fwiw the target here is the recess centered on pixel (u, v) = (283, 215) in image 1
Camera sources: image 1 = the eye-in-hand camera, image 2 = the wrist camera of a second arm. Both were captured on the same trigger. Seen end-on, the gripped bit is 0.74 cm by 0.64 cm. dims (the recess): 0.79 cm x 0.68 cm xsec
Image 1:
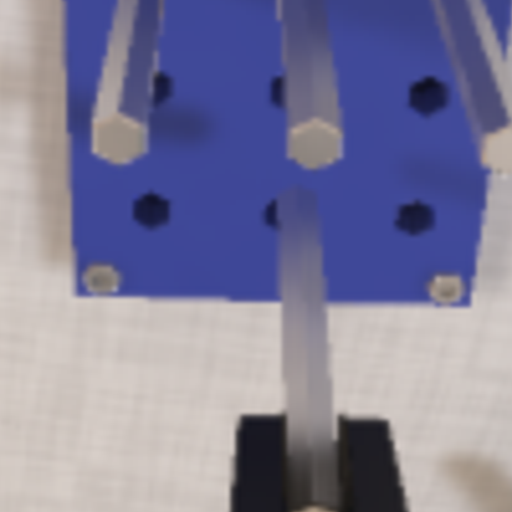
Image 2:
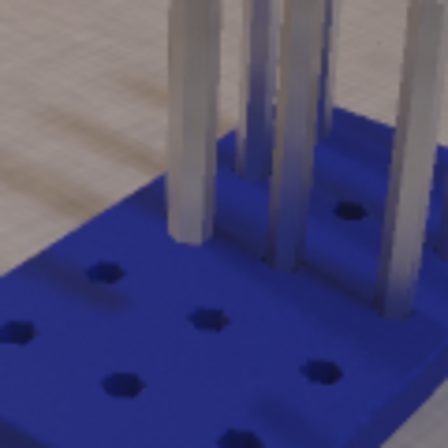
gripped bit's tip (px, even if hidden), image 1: (297, 202)
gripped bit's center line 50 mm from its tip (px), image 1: (308, 408)
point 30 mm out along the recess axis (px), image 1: (287, 316)
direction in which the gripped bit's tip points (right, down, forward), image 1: [0.04, -0.53, 0.85]
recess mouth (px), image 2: (123, 383)
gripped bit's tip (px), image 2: (190, 235)
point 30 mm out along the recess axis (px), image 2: (125, 231)
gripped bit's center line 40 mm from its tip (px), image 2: (197, 13)
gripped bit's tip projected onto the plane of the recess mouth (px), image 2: (185, 341)
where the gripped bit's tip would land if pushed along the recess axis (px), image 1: (293, 135)
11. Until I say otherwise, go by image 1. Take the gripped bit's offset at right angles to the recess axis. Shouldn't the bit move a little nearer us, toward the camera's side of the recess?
No
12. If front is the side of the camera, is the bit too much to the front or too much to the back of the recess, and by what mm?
Too much to the front, 16.5 mm.
